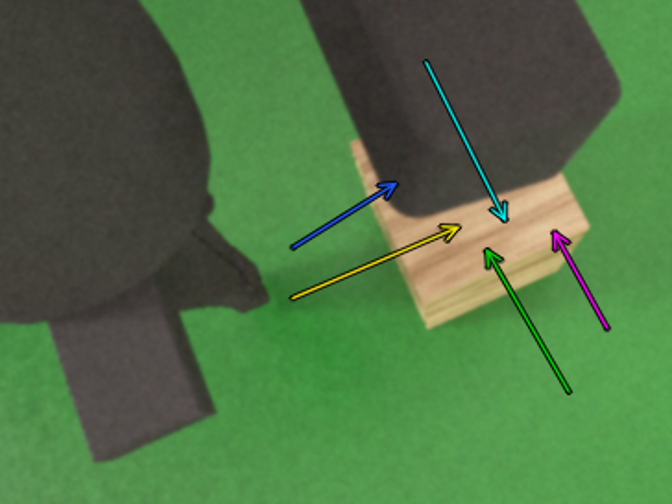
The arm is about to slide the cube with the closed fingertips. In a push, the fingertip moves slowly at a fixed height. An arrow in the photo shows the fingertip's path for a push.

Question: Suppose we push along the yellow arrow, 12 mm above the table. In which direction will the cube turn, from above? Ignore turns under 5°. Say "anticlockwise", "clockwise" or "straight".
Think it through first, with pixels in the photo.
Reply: The push goes from (291, 298) to (457, 227).
In the photo, it goes mostly right.
The center of mass is at (465, 213). Projected to the push's height, it's at (463, 224).
The push's line passes through the center of mass.
Pushing right, through the center of mass, slides it with almost no turn.
Answer: straight
